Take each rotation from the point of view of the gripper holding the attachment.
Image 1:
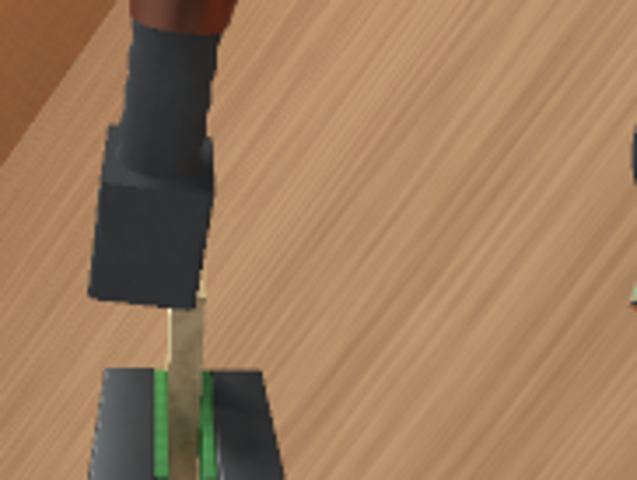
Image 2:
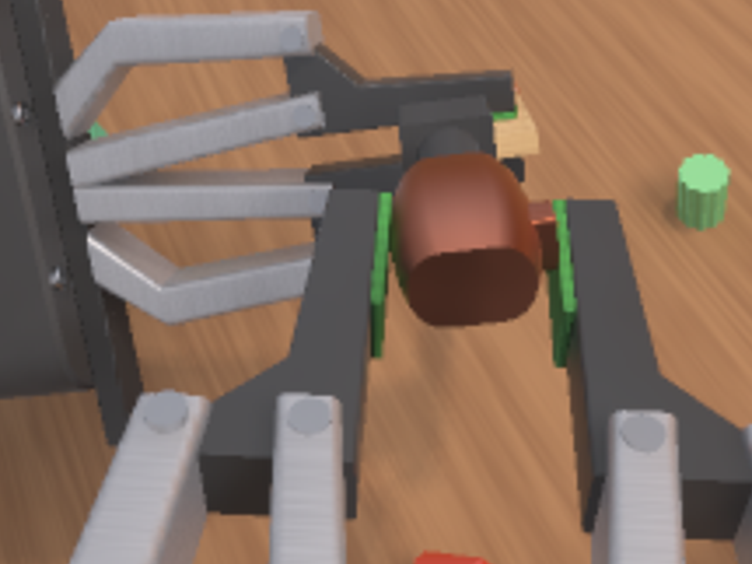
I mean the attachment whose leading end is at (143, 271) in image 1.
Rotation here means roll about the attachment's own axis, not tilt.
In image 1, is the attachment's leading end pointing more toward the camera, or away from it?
Away

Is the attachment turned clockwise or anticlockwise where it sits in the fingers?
Anticlockwise
